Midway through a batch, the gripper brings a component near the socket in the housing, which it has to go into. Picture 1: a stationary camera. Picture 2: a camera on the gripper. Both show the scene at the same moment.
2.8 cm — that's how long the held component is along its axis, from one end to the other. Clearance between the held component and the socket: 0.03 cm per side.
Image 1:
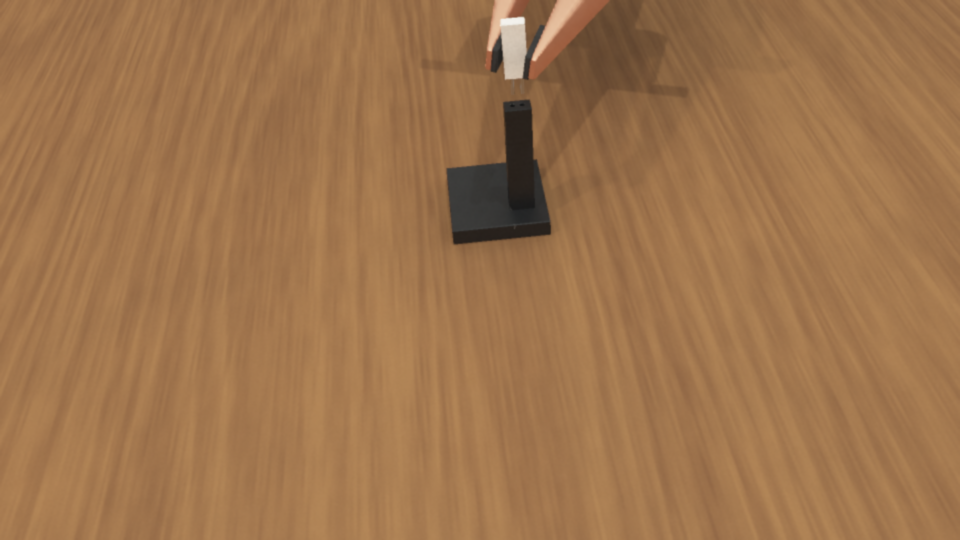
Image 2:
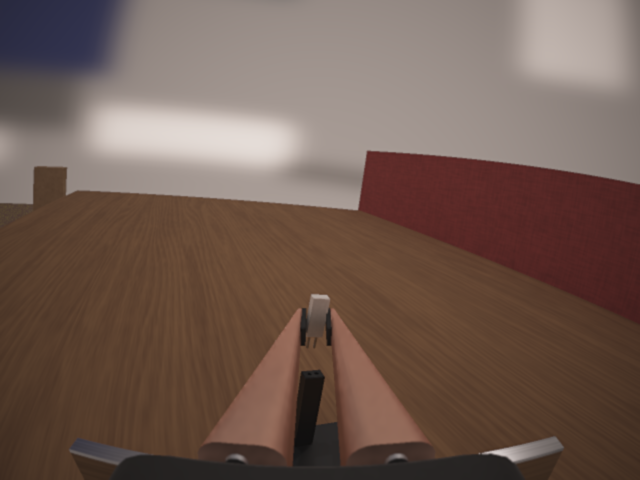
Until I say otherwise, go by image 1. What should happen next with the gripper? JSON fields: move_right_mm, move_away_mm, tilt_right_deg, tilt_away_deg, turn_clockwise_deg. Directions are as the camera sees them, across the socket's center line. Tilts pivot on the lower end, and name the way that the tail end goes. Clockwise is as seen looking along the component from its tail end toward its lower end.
{"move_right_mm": -0.3, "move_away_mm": 8.2, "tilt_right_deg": 2, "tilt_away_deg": -2, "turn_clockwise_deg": -5}
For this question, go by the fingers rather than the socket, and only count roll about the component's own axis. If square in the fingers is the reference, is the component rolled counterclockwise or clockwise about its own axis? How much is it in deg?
Can't tell exactly from this view: somewhere between 7° clockwise and 25° counterclockwise. A closer look or another angle would help.
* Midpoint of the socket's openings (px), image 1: (517, 104)
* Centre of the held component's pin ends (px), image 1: (517, 93)
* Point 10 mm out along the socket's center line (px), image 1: (516, 81)
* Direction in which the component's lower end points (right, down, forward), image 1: [0.09, 0.75, 0.66]
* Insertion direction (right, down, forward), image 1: [0.06, 0.73, 0.68]
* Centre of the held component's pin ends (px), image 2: (310, 347)
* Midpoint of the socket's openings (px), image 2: (313, 373)
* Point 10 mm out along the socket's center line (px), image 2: (315, 356)
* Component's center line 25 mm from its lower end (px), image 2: (319, 301)
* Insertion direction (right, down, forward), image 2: [-0.14, 0.97, 0.21]
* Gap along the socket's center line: 0.0100 m
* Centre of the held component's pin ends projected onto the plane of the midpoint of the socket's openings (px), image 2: (308, 364)
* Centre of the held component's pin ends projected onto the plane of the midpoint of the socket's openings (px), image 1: (518, 117)
